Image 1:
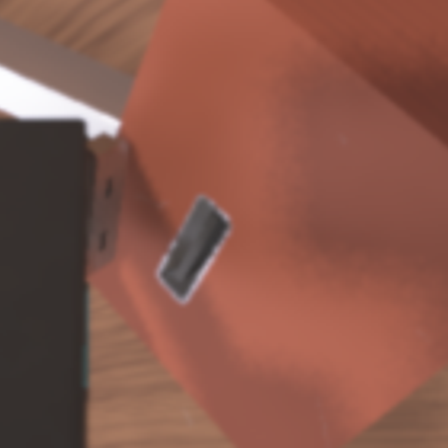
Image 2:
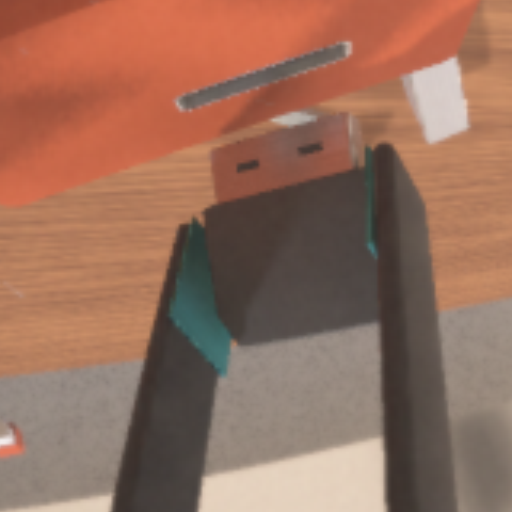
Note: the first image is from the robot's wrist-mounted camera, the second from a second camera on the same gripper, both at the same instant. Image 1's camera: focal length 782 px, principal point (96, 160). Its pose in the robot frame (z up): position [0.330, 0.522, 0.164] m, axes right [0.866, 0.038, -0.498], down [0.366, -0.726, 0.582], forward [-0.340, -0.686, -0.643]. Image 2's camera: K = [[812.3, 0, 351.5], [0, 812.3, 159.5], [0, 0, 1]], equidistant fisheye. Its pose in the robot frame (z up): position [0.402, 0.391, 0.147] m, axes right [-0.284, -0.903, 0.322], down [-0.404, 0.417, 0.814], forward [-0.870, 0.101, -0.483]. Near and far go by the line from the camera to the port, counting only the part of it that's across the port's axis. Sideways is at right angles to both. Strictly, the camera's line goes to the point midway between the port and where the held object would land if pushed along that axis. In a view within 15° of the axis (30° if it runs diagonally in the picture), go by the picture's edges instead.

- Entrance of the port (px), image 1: (191, 251)
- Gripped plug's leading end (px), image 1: (108, 198)
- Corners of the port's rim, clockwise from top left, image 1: (201, 194), (232, 223), (182, 303), (157, 275)
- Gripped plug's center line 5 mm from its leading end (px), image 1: (91, 207)
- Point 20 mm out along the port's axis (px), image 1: (114, 305)
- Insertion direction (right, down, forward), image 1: [0.73, -0.39, 0.55]
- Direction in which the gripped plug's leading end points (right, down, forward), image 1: [0.65, -0.32, 0.69]
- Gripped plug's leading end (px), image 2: (282, 134)
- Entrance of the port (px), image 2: (263, 76)
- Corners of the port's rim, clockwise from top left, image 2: (175, 98), (348, 40), (347, 56), (184, 111)
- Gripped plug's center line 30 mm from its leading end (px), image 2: (310, 305)
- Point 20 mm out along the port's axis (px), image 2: (305, 197)
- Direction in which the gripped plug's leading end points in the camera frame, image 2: [-0.17, -0.95, 0.26]
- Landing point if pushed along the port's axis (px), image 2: (273, 107)
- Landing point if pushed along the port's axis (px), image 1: (128, 186)

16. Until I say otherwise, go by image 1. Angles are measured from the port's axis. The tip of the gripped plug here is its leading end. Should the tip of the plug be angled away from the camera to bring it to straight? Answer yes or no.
no

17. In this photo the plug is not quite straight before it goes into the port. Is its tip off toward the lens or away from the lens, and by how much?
Away from the lens, 10°

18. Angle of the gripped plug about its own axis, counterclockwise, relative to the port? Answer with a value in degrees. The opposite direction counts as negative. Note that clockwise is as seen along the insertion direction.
+20

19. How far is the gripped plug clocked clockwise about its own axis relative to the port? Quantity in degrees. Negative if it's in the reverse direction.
-20

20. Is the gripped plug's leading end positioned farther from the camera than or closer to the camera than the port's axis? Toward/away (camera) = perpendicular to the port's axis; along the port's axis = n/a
Farther

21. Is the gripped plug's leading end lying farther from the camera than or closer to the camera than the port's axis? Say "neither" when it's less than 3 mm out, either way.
Farther

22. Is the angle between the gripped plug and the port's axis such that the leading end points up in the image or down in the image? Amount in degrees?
0°

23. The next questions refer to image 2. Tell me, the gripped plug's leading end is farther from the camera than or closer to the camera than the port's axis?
Farther

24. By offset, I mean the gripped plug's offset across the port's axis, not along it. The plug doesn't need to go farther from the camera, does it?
No, it doesn't.
